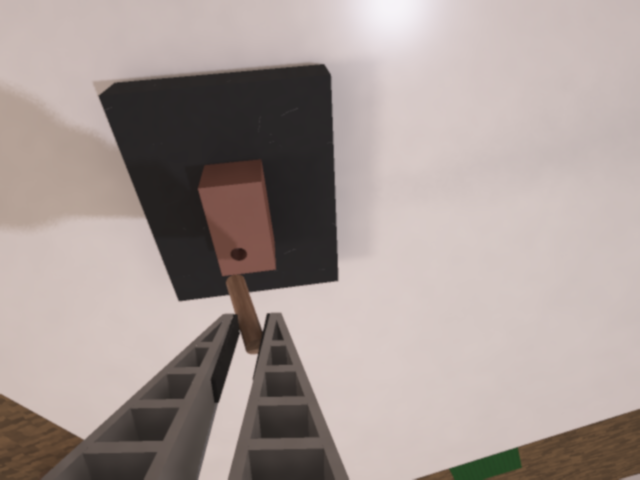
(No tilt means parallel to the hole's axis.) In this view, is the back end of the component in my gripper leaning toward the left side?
No
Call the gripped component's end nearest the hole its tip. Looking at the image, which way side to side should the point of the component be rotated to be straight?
Right
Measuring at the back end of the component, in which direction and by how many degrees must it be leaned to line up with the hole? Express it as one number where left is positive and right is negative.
+14°
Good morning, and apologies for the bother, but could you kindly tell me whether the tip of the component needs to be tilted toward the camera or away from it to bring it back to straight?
Toward
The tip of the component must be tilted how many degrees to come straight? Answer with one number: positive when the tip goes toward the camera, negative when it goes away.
+3°
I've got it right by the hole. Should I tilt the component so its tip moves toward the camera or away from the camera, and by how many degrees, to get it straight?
Tip toward the camera, 3°
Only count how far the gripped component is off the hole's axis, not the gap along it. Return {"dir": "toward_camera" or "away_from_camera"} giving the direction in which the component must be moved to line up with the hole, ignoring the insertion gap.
{"dir": "away_from_camera"}
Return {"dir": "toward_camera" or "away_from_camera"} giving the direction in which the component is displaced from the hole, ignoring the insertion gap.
{"dir": "toward_camera"}
